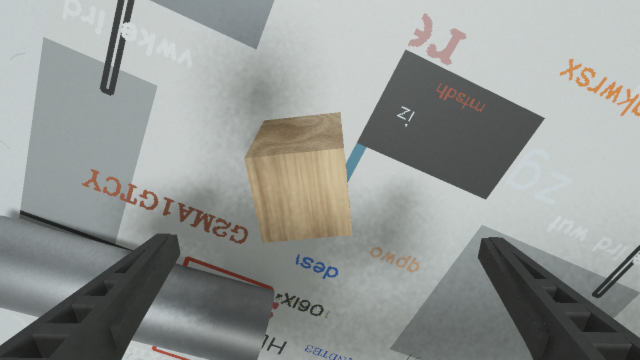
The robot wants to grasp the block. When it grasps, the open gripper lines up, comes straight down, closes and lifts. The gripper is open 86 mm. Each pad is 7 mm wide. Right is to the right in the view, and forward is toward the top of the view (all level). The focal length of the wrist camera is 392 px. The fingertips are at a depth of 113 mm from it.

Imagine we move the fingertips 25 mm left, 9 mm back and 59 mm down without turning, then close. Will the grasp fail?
No

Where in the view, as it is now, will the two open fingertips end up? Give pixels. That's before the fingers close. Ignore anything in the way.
(171, 182) and (369, 183)

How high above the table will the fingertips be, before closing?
20 mm

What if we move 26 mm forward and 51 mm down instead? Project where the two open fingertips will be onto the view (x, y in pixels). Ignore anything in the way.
(215, 107) and (444, 108)
